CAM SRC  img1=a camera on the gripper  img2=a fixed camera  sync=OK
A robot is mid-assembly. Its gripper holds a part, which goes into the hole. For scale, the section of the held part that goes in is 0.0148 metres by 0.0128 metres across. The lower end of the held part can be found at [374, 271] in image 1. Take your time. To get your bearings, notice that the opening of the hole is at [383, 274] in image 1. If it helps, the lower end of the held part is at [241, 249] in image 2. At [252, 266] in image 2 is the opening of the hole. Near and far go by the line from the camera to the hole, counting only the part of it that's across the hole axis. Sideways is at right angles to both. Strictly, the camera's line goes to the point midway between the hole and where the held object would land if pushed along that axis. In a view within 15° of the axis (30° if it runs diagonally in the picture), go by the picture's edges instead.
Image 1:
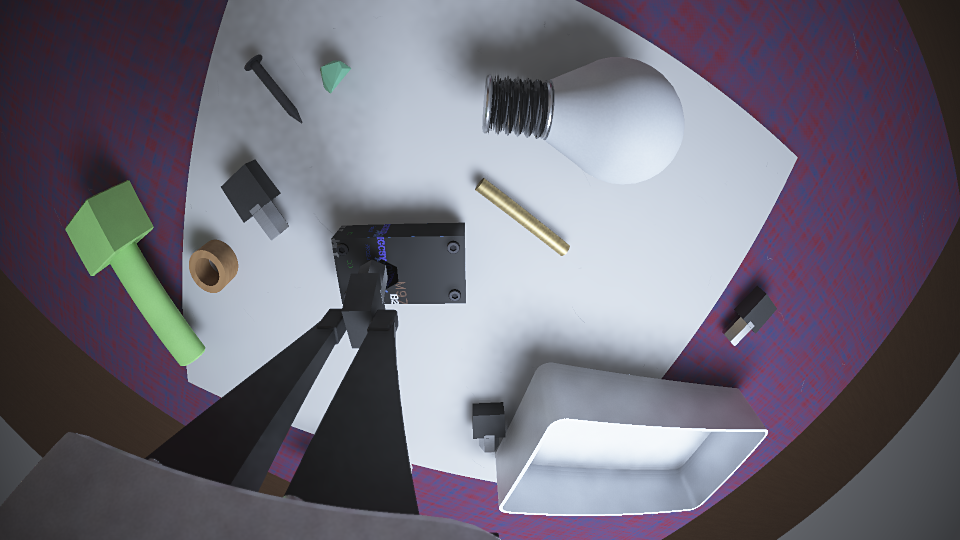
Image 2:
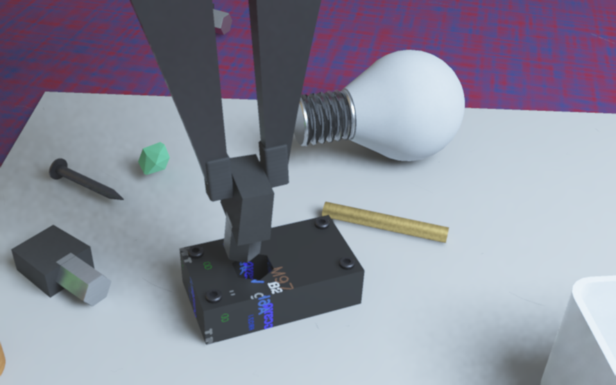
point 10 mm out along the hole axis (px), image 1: [379, 284]
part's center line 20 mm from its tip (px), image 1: [367, 297]
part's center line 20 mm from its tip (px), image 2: [245, 215]
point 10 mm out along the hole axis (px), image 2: [252, 247]
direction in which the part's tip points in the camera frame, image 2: [-0.13, 0.70, 0.70]
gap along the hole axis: 6 mm
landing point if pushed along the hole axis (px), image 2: [241, 260]
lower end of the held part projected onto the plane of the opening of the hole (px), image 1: [376, 266]
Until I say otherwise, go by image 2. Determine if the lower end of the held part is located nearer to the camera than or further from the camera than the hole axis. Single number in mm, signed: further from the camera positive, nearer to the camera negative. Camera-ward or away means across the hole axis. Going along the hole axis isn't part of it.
4
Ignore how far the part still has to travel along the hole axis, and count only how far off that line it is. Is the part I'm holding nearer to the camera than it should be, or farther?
It's farther than it should be.
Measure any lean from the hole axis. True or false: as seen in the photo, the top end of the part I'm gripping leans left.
False
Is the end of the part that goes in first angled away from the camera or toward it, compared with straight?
away
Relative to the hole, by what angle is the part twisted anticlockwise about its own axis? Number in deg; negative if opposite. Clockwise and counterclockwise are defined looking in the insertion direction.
0
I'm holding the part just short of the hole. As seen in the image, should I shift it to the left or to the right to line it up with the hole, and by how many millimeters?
To the right, 4 mm
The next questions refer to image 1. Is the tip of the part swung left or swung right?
It's swung left.
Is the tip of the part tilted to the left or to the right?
The tip is tilted to the left.
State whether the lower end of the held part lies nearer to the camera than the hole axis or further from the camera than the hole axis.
nearer
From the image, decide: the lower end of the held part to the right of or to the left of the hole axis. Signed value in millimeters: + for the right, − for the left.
-5
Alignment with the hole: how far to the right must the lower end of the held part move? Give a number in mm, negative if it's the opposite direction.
5
